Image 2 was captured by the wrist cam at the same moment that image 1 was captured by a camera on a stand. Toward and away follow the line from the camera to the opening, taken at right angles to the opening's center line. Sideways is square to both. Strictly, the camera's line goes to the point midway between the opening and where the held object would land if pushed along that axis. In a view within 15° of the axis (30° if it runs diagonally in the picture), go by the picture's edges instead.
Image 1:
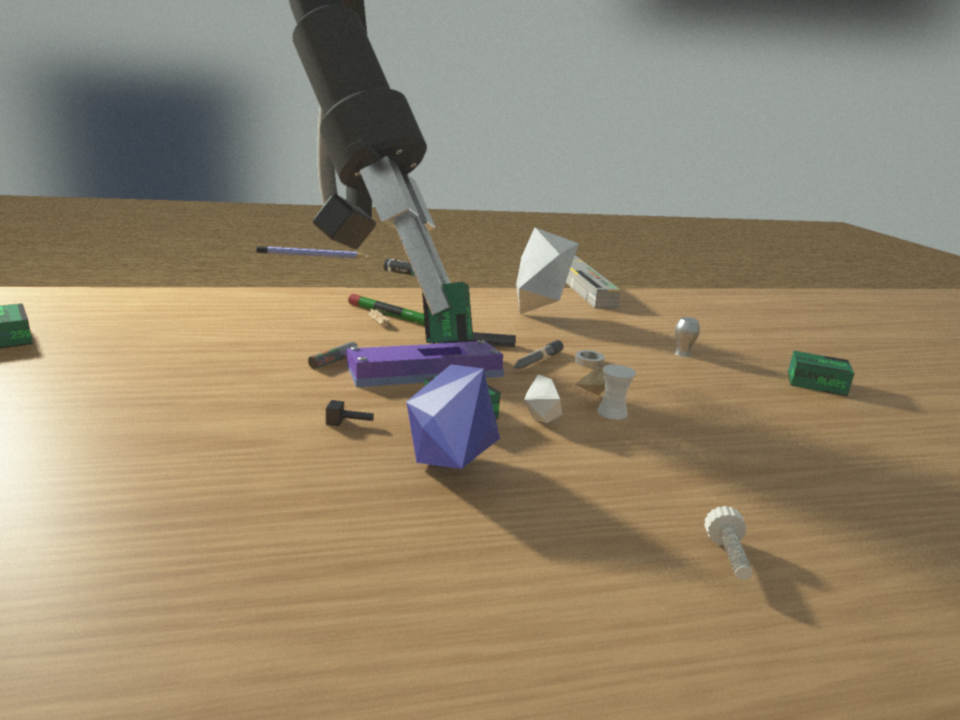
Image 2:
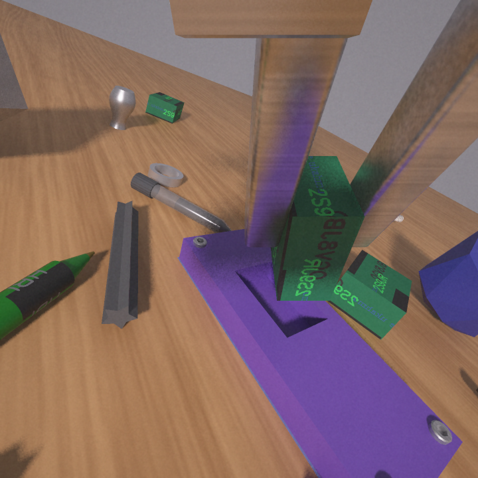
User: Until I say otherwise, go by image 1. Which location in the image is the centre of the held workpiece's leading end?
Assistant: (450, 341)
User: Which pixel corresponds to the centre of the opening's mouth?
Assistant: (442, 351)
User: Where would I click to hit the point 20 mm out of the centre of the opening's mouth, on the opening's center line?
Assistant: (442, 325)
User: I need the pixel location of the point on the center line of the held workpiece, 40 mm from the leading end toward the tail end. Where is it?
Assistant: (445, 288)
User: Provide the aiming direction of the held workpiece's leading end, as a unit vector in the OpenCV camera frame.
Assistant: [0.08, 1.00, -0.03]
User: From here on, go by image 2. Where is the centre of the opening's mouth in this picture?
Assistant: (279, 293)
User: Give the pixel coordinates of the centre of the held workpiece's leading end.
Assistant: (296, 267)
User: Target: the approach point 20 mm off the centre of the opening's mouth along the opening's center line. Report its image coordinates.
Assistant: (298, 257)
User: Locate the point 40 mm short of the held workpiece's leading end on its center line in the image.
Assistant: (315, 189)
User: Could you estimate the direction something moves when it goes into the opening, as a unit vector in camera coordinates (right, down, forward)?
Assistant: [-0.26, 0.79, 0.55]
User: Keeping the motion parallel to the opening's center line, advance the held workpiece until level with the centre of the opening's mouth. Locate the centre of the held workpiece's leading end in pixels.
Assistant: (288, 283)
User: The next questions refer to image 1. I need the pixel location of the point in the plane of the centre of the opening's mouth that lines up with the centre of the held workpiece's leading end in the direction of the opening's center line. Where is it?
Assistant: (449, 353)
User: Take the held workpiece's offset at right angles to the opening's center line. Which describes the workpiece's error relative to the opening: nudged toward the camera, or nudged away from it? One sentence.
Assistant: It's nudged toward the camera.
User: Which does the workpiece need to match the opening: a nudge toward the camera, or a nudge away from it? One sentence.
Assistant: It needs a nudge away from the camera.
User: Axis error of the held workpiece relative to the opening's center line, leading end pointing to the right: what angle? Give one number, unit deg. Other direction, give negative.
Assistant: 6
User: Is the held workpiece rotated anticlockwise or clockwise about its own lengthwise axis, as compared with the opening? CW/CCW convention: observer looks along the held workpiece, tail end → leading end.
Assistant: Clockwise
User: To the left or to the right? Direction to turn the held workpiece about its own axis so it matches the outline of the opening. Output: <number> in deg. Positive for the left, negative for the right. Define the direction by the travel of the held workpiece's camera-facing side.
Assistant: -32
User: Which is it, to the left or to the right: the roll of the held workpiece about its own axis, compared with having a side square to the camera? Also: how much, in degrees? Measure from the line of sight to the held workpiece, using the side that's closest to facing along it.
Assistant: Left, 15 deg
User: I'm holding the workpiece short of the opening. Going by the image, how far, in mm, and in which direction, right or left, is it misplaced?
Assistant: 6 mm, right
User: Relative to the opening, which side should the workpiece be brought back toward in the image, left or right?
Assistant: Left
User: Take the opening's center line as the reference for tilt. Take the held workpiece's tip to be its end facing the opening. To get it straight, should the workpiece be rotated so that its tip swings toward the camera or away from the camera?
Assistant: Away from the camera
